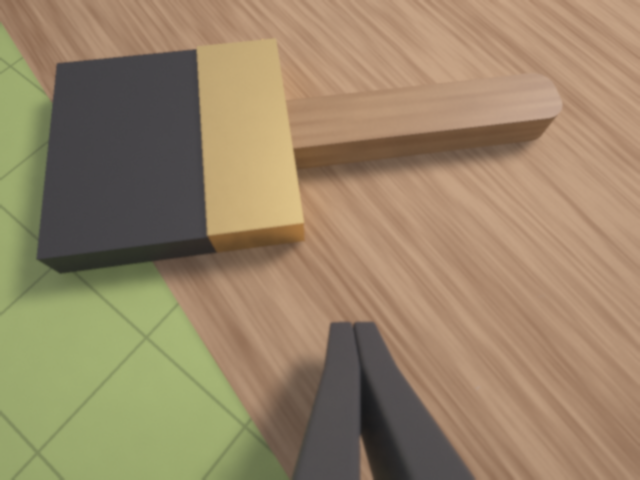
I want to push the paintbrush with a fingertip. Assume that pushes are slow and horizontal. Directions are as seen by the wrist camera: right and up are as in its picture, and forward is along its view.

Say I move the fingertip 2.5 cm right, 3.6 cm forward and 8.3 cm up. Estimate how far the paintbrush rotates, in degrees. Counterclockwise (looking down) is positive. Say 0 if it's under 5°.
22

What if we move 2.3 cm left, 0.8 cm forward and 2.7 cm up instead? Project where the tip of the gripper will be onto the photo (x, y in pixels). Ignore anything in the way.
(267, 248)

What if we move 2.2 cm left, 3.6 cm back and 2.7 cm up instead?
(243, 249)

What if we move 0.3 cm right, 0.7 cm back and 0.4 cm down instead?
(368, 377)
